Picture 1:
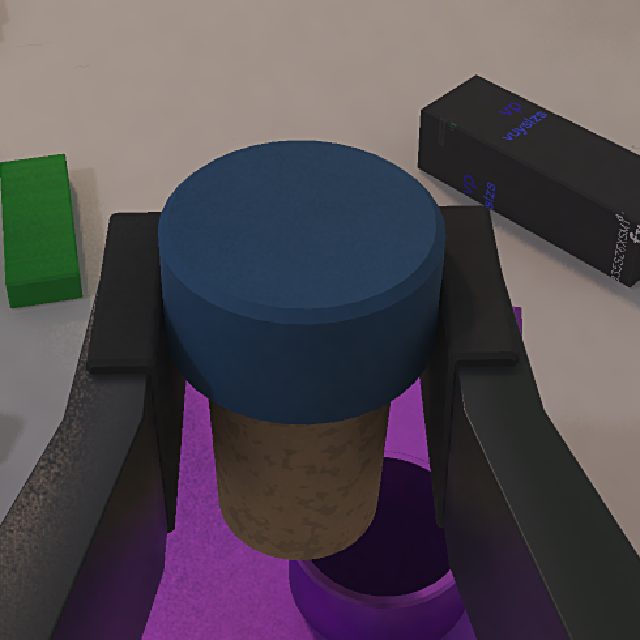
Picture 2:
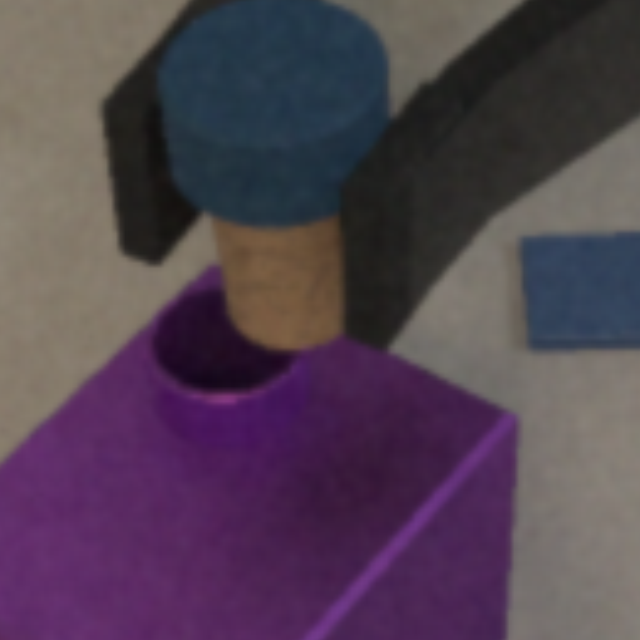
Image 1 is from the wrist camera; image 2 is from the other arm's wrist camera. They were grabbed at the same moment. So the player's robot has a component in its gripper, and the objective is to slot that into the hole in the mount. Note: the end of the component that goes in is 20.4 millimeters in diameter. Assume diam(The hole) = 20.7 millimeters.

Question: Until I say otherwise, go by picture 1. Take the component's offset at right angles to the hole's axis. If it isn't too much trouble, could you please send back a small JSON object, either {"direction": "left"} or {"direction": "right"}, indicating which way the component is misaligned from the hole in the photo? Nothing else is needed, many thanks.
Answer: {"direction": "left"}

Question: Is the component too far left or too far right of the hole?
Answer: left

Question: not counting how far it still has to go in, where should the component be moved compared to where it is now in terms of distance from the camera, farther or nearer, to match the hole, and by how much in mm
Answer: farther, 3.5 mm

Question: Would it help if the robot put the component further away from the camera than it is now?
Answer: Yes

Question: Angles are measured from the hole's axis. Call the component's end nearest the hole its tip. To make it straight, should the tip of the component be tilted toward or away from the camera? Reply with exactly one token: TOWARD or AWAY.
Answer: AWAY

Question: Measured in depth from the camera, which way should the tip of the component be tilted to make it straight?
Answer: Away from the camera

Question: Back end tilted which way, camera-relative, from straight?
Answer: Away from the camera.
